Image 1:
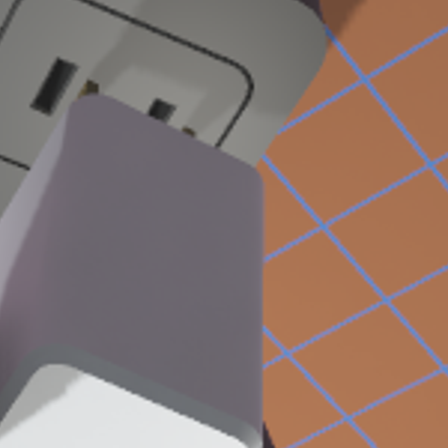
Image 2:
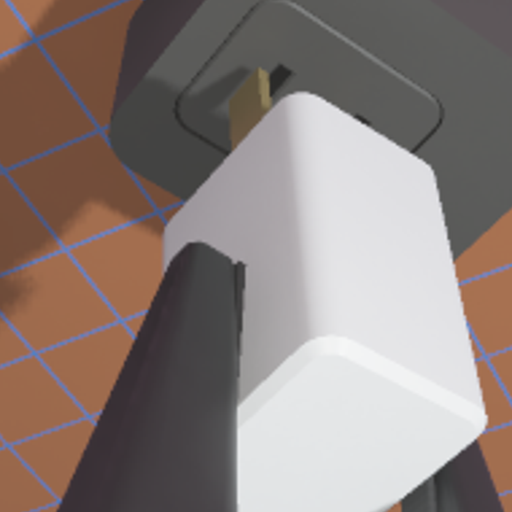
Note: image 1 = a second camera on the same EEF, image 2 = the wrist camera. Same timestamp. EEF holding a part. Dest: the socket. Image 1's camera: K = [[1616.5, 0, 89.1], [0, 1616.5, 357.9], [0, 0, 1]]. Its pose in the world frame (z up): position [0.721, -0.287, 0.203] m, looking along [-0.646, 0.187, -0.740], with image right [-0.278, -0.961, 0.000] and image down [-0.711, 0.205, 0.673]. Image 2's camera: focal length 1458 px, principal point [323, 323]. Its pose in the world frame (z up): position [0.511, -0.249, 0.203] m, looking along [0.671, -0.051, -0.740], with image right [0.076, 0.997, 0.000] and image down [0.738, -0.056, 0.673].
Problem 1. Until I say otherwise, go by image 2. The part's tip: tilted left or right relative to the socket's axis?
Left
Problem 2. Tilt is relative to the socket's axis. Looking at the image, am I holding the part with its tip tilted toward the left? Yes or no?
Yes
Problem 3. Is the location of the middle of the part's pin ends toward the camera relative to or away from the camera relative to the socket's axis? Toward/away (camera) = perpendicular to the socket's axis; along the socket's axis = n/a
Toward
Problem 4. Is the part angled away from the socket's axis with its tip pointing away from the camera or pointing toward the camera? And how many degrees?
Toward, 2°
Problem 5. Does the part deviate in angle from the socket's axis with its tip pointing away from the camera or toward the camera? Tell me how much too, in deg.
Toward, 2°
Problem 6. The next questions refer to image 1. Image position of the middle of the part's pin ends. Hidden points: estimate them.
[129, 123]
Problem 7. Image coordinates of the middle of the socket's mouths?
[103, 106]
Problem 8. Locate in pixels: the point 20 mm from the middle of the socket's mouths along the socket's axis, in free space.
[104, 210]
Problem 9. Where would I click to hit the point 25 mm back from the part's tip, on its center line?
[114, 253]
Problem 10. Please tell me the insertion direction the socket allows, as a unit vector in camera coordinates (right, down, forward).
[0.00, -0.67, 0.74]
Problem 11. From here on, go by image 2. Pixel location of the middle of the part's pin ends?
[287, 109]
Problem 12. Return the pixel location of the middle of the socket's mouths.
[309, 113]
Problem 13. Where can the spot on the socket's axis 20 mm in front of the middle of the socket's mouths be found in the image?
[307, 207]
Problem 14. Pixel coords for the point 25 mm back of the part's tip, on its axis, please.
[300, 234]
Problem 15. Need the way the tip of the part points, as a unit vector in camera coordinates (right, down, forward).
[-0.08, -0.69, 0.72]
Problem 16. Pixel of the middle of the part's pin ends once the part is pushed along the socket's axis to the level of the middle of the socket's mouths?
[287, 101]
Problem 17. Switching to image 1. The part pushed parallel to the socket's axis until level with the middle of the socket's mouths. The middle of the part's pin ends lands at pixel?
[129, 115]
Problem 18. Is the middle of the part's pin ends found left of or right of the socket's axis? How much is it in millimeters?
Right, 3 mm
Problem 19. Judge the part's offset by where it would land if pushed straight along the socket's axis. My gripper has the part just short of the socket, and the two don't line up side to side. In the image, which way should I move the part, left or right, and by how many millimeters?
Left, 3 mm
